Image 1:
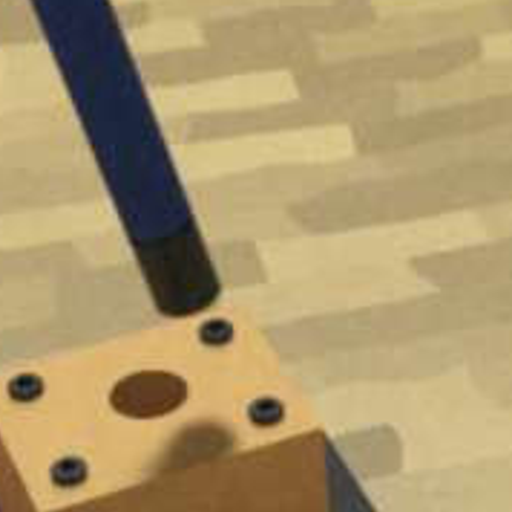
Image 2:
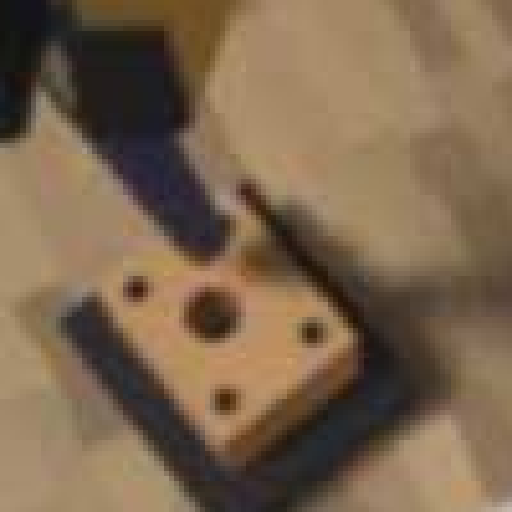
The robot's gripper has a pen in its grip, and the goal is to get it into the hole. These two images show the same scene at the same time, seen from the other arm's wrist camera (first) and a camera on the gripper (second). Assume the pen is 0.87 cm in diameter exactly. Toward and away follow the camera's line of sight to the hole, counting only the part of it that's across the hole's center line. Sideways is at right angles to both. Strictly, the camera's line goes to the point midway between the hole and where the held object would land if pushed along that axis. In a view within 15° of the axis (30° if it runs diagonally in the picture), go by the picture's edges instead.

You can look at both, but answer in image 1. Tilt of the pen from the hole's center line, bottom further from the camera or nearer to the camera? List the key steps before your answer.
If it were straight, the pen would be seen about 54° from end-on
It's seen about 60° from end-on
Its upper end leans 60 - 54 = 6° further from the camera, so its bottom points nearer to the camera
Answer: nearer

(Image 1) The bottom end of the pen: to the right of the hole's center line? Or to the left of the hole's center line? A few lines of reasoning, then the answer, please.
Bottom at (191, 302), hole at (148, 394)
Gap along the axis ≈ 15.6 mm
Pushed straight in, it lands at (202, 400)
Its miss has a component of 52.5 px to the right
Scale that way ≈ 7.79 px/mm
Offset = 52.5 / 7.79 = 6.7 mm
Answer: right

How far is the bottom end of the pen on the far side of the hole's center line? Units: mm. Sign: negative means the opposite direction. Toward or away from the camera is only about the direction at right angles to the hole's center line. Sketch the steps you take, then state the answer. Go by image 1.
Image 1: bottom at (191, 302), hole at (148, 394)
Image 2: bottom at (203, 240), hole at (213, 313)
Let g be the gap along the axis, d the offset away from image 1's camera, and s the offset to the right in image 1
s ≈ 6.7 mm
In image 1 it looks 10.6 mm out along the axis: 0.79 g + 0.61 d - 0.01 s = 10.6
In image 2 it looks 2.1 mm across the axis (right is positive): -1.0 d - 0.1 s = 2.1
Solving: g = 15.6 mm, d = -2.8 mm
Answer: -2.8
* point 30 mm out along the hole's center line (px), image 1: (123, 202)
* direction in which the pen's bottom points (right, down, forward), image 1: [0.25, 0.82, 0.52]
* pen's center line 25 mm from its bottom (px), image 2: (186, 215)
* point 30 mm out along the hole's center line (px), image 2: (193, 248)
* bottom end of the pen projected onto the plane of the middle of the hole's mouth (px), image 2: (213, 274)
